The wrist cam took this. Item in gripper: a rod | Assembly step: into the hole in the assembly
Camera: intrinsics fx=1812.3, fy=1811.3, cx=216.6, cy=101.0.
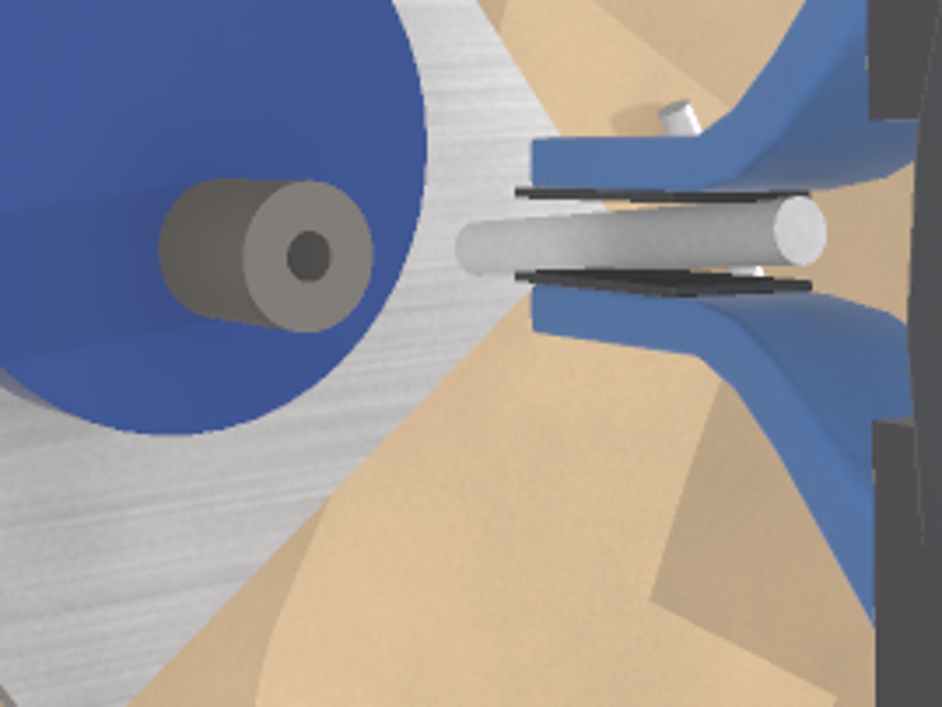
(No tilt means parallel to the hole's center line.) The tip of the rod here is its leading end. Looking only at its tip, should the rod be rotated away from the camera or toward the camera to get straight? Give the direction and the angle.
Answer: Toward the camera, 2.2°
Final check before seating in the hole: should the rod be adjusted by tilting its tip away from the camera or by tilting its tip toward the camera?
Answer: It should be adjusted by tilting its tip 2.2° toward the camera.
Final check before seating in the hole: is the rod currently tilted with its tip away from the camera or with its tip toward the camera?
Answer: It is tilted with its tip 2.2° away from the camera.
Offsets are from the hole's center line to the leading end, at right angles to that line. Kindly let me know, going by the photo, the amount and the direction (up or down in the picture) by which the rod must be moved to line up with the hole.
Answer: Down, 1.8 mm
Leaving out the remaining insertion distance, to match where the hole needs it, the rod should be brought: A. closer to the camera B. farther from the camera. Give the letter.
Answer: A
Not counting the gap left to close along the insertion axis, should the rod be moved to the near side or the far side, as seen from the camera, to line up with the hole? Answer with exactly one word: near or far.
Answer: near
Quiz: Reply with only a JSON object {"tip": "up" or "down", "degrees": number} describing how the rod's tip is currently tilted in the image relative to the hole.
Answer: {"tip": "down", "degrees": 4.2}
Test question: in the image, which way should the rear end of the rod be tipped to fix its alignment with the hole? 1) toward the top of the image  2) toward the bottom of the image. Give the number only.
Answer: 2
